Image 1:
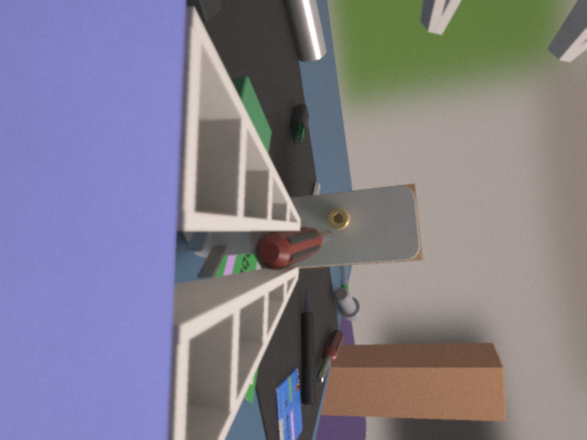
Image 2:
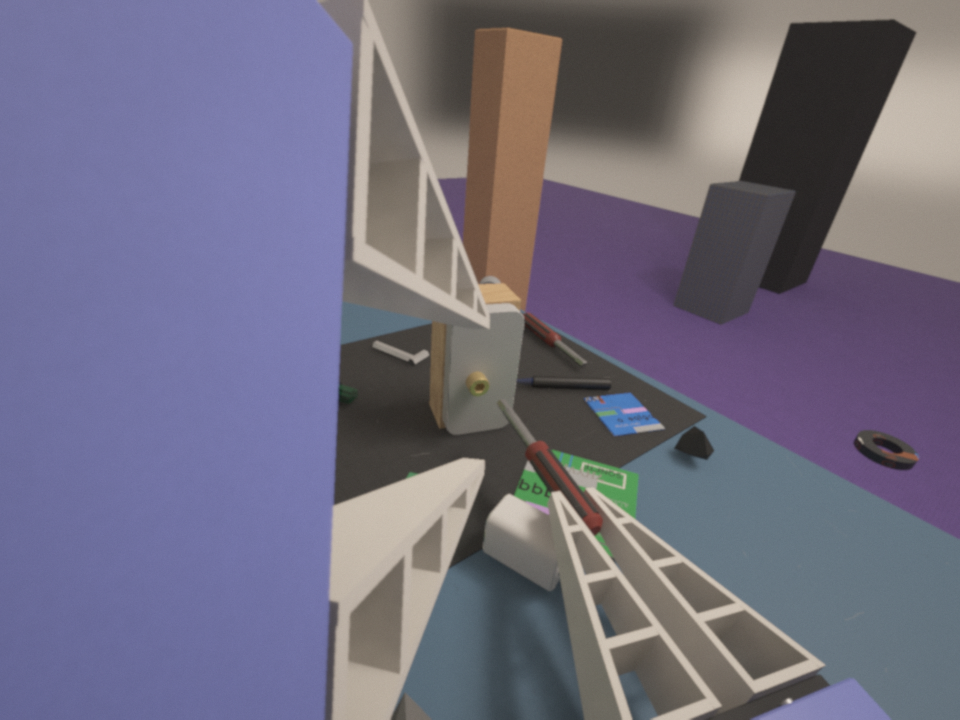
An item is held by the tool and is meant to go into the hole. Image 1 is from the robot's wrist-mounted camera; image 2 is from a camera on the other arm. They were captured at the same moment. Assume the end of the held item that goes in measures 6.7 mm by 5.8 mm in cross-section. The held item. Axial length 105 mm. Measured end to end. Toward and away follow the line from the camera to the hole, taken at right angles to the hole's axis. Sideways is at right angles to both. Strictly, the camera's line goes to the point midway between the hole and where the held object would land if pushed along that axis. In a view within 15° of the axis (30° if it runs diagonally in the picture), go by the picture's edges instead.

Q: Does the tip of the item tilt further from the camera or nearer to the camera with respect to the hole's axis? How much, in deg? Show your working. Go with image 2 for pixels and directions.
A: If it were straight, the item would be seen about 42° from end-on
It's seen about 45° from end-on
Its back end leans 45 - 42 = 3° further from the camera, so its tip points nearer to the camera
Final answer: Nearer, 3 deg
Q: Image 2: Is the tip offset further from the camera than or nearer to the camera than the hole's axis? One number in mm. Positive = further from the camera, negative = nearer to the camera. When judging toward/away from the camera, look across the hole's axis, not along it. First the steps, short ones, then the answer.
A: Tip at [500, 402], hole at [479, 387]
Gap along the axis ≈ 11.8 mm
Pushed straight in, it lands at [494, 392]
Its miss has a component of 11.5 px further from the camera
Scale that way ≈ 1.18 px/mm
Offset = 11.5 / 1.18 = 9.7 mm
Final answer: 9.7
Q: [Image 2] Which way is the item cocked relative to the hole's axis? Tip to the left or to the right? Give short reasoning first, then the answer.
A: Tip at [500, 402]
50 mm back along its center line: [538, 453]
If it were straight, that would be at [533, 453]
The difference has a component of 3.7 px to the right
At about 1.8 px/mm, that's 3.7 / 1.8 = 2.1 mm
Its back end leans asin(2.1 / 50) = 2° that way, so its tip points to the left
Final answer: Left
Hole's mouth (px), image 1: [337, 218]
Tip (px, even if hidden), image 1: [328, 235]
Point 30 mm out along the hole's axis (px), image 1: [329, 216]
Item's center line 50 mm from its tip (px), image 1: [308, 241]
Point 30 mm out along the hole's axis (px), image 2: [496, 415]
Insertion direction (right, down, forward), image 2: [-0.32, -0.49, 0.81]
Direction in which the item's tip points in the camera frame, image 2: [-0.38, -0.51, 0.77]
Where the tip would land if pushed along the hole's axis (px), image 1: [331, 235]
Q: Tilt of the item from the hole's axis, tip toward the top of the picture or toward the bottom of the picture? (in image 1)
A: Up
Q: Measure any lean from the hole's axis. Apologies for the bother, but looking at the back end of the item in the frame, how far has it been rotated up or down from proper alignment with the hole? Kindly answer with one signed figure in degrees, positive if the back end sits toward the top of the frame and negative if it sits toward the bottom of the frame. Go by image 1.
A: -4°
